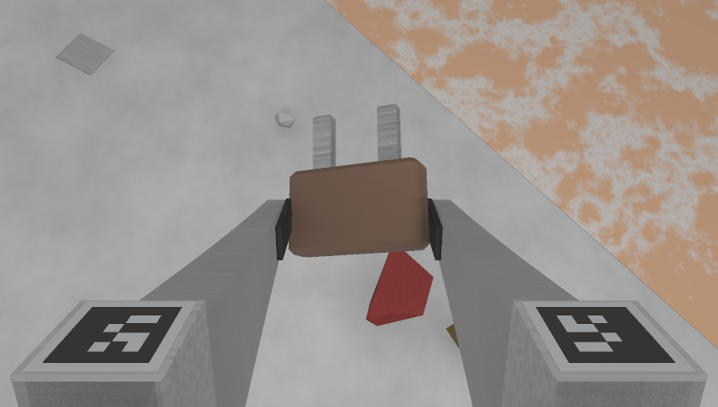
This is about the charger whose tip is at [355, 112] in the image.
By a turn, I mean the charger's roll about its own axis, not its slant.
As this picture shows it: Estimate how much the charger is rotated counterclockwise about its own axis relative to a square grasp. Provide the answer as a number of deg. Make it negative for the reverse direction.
21
